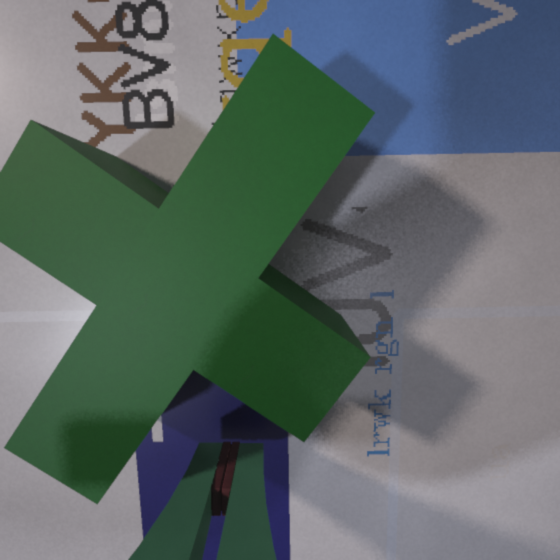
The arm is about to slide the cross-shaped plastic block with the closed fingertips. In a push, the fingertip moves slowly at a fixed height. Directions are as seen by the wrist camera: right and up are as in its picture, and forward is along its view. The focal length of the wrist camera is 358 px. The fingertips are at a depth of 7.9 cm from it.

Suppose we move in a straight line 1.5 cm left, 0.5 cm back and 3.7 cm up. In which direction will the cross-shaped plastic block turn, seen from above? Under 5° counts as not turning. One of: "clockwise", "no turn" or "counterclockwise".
clockwise

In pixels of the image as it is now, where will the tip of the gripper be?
(157, 287)

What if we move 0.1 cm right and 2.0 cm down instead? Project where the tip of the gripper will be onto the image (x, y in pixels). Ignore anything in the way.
(237, 540)
